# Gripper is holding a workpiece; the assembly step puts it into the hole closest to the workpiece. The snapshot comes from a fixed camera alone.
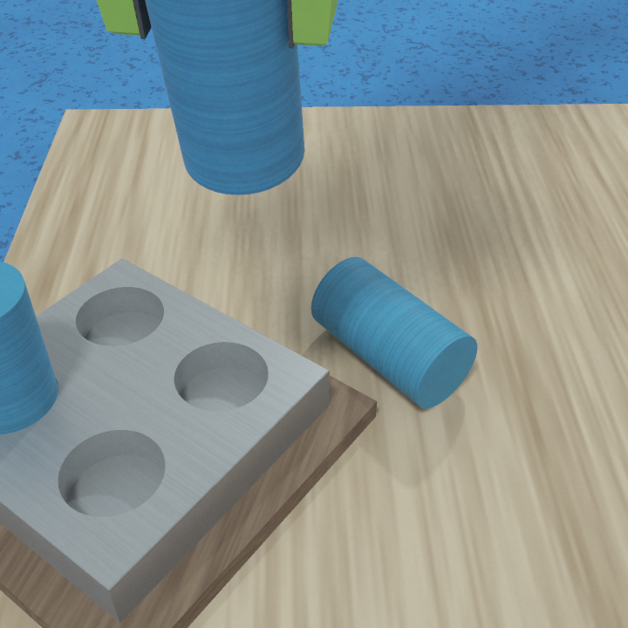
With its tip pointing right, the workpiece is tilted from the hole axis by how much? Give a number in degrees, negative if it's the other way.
4

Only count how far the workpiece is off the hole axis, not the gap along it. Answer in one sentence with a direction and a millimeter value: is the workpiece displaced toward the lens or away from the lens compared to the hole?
It is displaced 4.8 mm toward the lens.

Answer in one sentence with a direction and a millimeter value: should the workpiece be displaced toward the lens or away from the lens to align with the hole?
It should be displaced 4.8 mm away from the lens.

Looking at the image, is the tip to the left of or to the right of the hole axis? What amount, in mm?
11.0 mm right

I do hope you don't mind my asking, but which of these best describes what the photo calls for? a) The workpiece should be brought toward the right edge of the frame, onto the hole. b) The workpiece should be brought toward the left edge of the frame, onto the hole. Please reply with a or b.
b

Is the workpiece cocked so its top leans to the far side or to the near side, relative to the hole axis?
Near side

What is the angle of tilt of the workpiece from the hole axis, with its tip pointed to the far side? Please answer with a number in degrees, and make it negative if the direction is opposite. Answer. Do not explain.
11

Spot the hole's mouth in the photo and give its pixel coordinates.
(221, 375)

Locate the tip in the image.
(244, 151)

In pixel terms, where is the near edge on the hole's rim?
(223, 410)

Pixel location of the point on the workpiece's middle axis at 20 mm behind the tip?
(233, 80)

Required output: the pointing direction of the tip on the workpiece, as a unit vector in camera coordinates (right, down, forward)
[0.04, 0.59, 0.81]

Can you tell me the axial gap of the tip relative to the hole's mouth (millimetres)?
80.6

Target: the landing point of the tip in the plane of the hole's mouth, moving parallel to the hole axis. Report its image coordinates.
(258, 383)

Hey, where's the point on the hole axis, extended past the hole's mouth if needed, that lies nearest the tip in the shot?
(196, 143)
